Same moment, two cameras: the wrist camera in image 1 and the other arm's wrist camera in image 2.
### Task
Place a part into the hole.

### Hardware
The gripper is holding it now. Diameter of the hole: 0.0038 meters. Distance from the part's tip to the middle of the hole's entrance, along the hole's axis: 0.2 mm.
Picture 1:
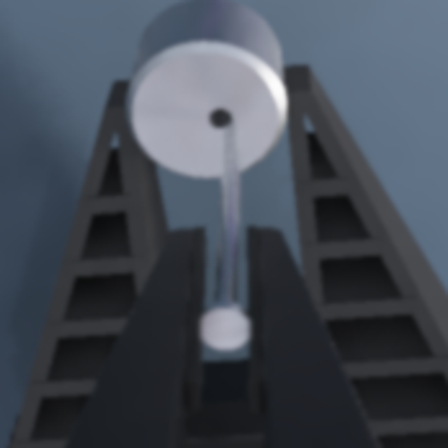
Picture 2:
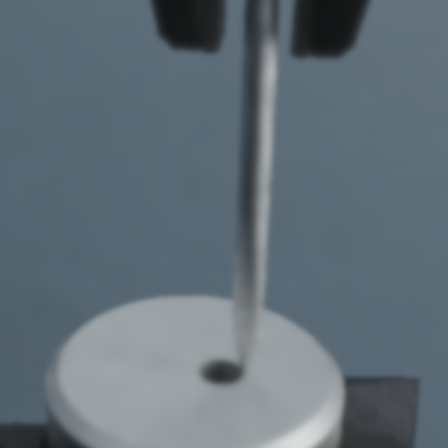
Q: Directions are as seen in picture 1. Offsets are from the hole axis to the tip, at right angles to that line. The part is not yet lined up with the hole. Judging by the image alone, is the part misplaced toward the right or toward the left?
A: Toward the right
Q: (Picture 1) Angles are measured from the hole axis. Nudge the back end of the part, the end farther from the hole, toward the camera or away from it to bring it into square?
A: Away from it
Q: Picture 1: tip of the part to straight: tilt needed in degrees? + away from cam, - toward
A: -4°
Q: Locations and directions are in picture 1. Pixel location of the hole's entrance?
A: x=220, y=118
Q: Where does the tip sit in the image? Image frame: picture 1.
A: x=233, y=119
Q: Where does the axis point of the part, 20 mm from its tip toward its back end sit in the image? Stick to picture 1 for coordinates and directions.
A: x=230, y=198
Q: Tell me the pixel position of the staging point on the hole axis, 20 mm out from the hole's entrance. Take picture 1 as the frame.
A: x=218, y=204
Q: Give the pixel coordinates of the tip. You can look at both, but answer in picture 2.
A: x=245, y=373
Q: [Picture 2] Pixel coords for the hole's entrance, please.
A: x=221, y=372
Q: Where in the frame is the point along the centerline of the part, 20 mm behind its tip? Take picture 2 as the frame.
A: x=255, y=147
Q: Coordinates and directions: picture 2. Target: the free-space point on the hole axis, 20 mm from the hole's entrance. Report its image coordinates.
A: x=232, y=153
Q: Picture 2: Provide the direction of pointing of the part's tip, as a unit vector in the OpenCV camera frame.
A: [0.00, 0.90, 0.43]
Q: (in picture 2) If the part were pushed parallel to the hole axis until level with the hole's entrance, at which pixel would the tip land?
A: x=245, y=375
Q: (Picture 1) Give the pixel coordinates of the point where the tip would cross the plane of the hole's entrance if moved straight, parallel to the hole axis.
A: x=233, y=119
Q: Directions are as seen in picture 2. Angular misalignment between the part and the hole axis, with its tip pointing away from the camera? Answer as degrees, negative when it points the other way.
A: -4
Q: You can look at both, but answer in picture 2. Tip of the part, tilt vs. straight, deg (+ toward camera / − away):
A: 4°
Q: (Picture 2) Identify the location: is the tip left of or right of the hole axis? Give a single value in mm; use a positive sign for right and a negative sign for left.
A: 2
